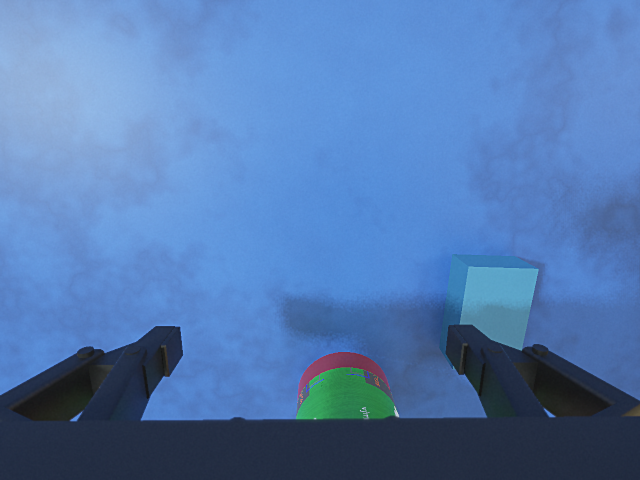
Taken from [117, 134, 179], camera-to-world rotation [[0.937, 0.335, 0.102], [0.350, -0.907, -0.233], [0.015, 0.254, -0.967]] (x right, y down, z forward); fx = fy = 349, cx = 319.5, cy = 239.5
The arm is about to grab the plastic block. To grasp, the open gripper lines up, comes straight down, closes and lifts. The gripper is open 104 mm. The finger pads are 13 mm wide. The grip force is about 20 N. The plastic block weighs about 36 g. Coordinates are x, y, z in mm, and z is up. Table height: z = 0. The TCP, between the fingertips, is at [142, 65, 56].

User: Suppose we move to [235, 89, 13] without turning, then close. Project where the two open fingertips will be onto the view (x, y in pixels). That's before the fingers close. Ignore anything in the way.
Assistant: [397, 311] and [594, 311]

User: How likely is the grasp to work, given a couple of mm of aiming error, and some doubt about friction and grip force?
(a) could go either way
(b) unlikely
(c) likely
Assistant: c

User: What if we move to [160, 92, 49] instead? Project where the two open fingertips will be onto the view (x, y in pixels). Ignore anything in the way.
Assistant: [249, 286] and [507, 286]
